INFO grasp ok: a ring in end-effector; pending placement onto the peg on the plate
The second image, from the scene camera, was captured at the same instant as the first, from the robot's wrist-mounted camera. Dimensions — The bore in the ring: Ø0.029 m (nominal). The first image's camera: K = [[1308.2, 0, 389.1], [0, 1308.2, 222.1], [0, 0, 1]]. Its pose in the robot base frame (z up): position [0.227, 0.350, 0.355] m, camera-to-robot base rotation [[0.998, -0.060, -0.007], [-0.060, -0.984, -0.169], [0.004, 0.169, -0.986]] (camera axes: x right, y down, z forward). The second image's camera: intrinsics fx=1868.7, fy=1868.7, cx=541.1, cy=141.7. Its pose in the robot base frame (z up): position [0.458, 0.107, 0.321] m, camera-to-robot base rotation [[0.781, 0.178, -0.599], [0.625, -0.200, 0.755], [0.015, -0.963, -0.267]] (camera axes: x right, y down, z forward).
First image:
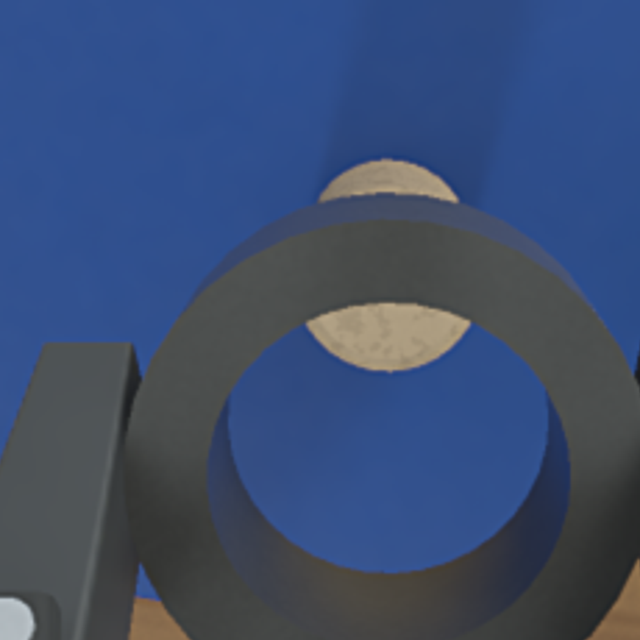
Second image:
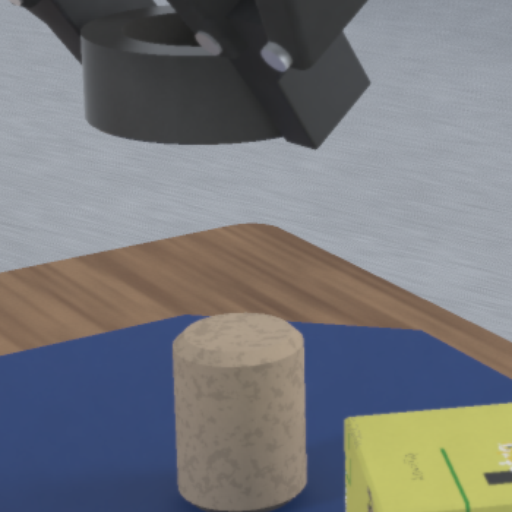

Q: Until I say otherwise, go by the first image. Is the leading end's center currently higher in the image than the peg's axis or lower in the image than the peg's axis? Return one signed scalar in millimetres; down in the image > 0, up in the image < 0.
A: 4
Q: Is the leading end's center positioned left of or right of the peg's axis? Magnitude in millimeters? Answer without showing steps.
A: 0 mm
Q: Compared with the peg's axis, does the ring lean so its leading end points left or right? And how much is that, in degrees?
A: 0.0°
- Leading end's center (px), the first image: (388, 422)
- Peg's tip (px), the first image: (388, 283)
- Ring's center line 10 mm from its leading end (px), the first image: (388, 461)
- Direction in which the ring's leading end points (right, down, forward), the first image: [0.00, -0.17, 0.99]
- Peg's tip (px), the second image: (238, 331)
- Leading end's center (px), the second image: (212, 111)
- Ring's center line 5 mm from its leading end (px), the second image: (211, 83)
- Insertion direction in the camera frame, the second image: [-0.01, 0.96, 0.27]
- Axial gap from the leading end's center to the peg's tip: 41 mm
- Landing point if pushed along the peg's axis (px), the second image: (220, 337)
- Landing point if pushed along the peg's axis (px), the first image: (387, 315)
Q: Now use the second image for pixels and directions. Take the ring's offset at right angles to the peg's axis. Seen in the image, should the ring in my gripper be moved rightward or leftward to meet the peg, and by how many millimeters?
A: Rightward, 3 mm
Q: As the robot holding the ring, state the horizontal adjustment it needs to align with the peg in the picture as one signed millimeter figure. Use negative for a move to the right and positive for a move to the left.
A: -3 mm
